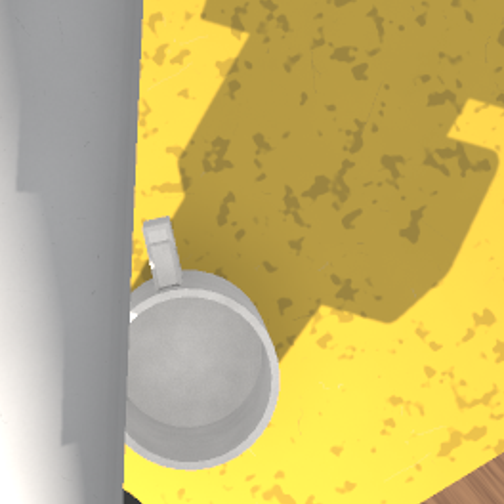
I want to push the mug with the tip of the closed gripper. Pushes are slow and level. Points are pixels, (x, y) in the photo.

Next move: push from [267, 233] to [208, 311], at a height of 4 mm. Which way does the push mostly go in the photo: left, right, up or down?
down

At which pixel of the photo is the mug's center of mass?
[185, 349]

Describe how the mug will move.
It slides along with almost no turn.
